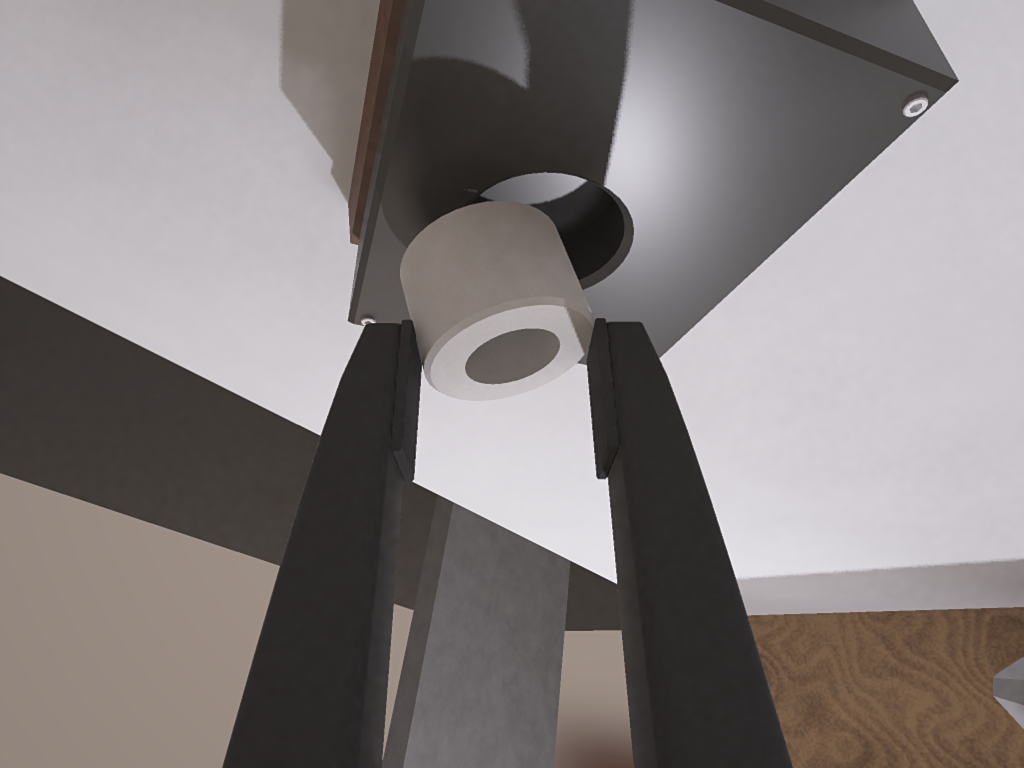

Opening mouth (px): x=542, y=243
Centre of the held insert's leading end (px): x=481, y=263
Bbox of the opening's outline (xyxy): [460, 179, 624, 293]
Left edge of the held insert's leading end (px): x=401, y=282
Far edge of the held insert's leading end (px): x=485, y=310
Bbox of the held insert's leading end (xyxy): [400, 201, 559, 313]
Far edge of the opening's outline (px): x=539, y=293
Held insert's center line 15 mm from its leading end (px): x=498, y=314
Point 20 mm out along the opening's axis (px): x=545, y=311
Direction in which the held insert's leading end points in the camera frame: [-0.28, -0.85, 0.46]
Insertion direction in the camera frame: [-0.01, -0.88, 0.48]
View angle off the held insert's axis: 51°
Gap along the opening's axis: 0.7 cm
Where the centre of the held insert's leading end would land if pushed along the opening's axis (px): x=481, y=241
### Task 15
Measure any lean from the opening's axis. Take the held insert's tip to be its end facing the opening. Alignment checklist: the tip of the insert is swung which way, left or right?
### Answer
left
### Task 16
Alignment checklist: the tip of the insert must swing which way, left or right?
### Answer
right
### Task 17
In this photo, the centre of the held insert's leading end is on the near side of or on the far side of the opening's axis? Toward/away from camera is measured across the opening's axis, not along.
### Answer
Near side
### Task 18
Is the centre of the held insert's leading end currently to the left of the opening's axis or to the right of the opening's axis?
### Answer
Left
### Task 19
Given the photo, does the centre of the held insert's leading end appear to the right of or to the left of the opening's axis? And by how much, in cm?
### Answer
1.4 cm left
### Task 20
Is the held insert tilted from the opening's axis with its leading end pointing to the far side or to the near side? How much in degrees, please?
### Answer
1° to the near side
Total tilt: 15°
